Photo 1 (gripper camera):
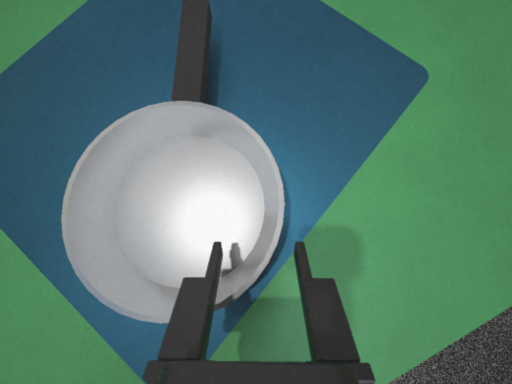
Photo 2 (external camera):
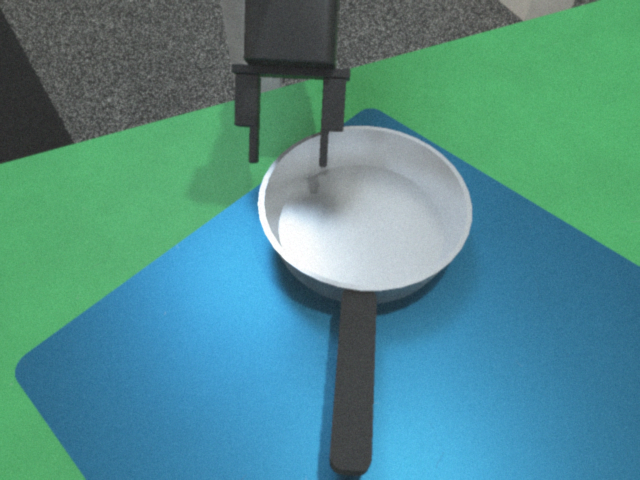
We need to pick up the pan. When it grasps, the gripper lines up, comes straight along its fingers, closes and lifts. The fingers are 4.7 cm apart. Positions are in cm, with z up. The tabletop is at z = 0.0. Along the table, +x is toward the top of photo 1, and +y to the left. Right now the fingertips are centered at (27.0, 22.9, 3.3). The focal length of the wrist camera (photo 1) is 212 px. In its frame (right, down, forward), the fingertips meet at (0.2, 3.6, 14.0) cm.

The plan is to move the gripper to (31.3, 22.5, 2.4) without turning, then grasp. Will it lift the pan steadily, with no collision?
No
